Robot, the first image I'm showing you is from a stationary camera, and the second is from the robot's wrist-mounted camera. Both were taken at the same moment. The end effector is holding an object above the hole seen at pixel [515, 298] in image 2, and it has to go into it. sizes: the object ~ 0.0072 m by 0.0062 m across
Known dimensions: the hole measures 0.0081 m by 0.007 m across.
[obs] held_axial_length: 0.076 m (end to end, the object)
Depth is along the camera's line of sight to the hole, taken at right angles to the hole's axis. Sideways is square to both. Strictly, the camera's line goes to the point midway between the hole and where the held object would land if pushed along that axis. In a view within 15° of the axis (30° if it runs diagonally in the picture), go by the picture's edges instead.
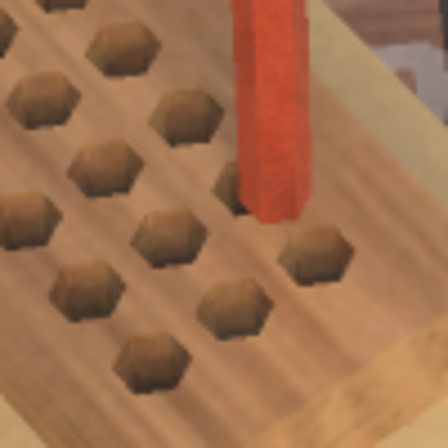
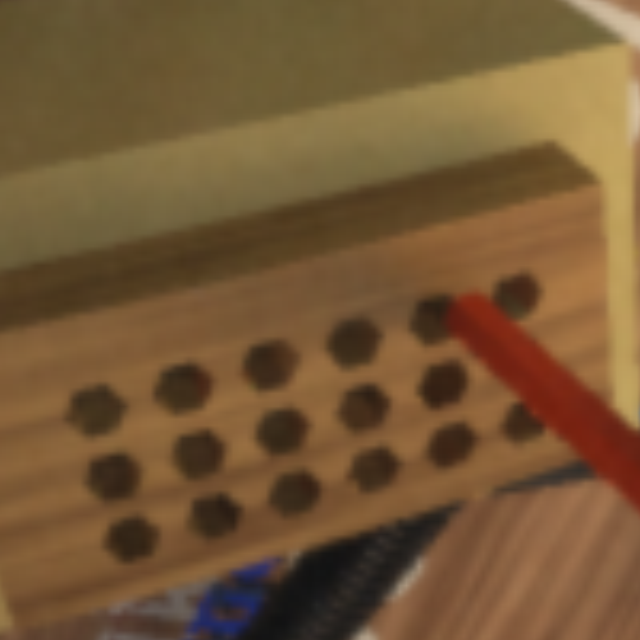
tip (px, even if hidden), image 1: (275, 199)
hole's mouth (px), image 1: (316, 255)
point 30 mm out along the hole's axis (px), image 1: (290, 77)
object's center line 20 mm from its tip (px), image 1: (272, 84)
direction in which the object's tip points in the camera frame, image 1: [-0.08, 0.55, 0.83]
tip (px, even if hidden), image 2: (466, 314)
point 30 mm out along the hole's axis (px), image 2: (627, 418)
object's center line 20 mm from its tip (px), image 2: (543, 385)
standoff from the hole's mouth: 1.2 mm
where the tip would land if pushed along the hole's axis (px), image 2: (463, 309)
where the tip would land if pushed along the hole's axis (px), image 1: (276, 206)

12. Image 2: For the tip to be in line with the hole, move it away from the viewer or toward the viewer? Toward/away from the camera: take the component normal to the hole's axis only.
away

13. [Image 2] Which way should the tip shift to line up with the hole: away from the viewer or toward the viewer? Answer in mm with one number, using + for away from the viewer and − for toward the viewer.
4.1

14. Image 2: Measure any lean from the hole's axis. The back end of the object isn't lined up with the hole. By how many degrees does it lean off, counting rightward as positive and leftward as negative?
+4°

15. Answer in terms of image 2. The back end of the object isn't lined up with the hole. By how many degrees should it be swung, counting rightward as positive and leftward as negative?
-4°

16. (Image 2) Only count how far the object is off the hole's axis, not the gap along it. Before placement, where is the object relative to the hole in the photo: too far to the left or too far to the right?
It's too far to the left.

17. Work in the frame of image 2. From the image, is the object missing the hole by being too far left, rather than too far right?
Yes

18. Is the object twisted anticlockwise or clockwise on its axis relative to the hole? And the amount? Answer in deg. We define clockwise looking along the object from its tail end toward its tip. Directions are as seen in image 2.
0 degrees

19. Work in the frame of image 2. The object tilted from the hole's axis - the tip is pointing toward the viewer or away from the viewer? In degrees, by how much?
0 degrees

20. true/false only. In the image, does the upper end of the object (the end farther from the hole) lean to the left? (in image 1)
false

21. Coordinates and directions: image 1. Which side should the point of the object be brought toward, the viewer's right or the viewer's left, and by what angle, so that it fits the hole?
The viewer's right, 4°

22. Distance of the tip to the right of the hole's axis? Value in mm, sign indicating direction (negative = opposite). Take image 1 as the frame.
-3.2

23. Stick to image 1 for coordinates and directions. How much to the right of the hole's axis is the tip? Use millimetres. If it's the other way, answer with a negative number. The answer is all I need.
-3.2
